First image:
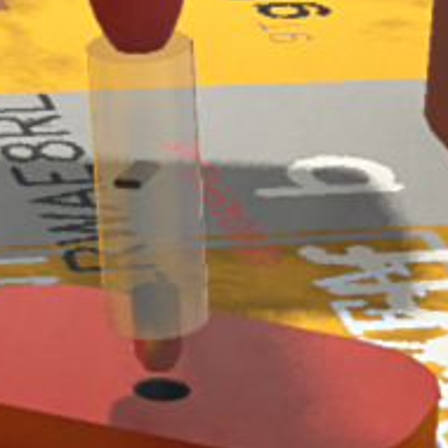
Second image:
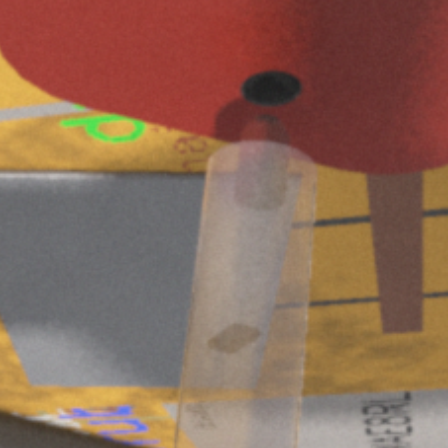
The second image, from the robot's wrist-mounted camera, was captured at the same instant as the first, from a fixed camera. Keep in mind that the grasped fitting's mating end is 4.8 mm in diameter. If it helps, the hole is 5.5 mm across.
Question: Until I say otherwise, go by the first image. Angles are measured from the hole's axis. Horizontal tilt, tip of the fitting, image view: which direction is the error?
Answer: Right
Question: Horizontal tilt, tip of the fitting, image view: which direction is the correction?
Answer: Left
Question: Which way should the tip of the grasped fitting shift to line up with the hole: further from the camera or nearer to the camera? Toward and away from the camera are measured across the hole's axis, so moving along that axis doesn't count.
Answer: Further
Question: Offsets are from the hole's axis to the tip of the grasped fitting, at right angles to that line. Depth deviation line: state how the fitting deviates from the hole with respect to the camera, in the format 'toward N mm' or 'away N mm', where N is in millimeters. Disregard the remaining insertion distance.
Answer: toward 1.4 mm
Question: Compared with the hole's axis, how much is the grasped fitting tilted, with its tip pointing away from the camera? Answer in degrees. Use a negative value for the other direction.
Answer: 1
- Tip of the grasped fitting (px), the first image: [159, 366]
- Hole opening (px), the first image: [161, 389]
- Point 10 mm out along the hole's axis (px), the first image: [166, 297]
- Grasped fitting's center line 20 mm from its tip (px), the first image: [148, 180]
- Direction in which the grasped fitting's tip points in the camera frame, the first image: [0.04, 0.91, 0.42]
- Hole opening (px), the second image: [271, 89]
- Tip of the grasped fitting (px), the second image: [266, 123]
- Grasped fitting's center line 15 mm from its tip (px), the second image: [253, 263]
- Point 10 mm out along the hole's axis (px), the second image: [273, 178]
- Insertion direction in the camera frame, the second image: [0.01, -0.91, 0.41]
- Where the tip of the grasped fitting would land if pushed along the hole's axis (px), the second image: [265, 97]
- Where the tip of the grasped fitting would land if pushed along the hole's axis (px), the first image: [157, 394]
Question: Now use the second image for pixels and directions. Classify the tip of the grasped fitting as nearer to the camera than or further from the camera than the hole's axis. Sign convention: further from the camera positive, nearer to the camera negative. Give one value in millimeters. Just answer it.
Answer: 1.3
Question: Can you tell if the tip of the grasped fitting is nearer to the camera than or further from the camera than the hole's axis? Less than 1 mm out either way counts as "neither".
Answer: Further
